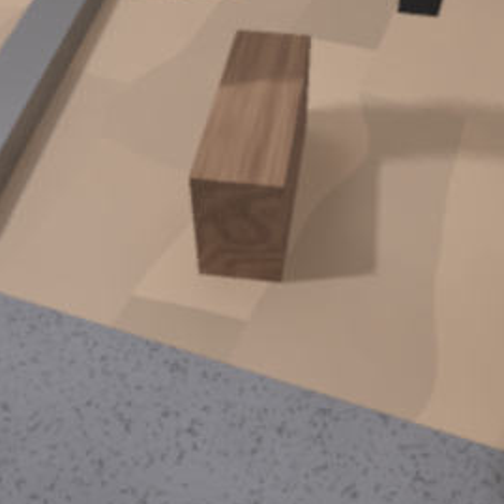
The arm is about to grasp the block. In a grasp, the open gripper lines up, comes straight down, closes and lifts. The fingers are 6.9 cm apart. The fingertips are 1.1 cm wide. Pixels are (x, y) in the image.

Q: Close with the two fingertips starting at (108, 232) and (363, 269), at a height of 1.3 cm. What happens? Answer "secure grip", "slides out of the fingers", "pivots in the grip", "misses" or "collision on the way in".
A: secure grip
